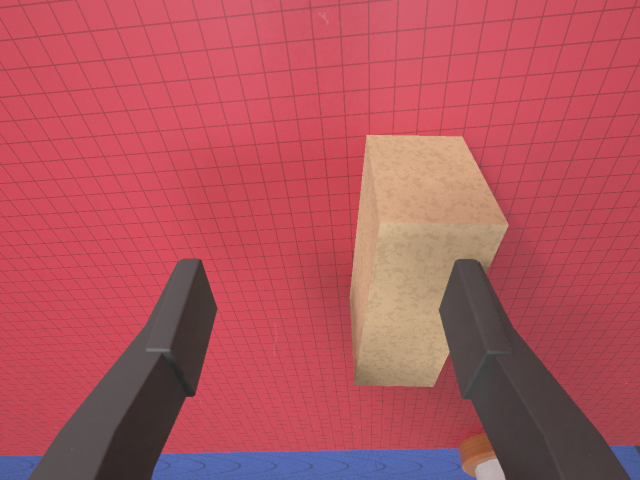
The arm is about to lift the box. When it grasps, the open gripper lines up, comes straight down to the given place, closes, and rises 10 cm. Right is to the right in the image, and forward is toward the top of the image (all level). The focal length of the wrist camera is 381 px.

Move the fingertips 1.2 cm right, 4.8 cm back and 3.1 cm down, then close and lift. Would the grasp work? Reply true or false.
false
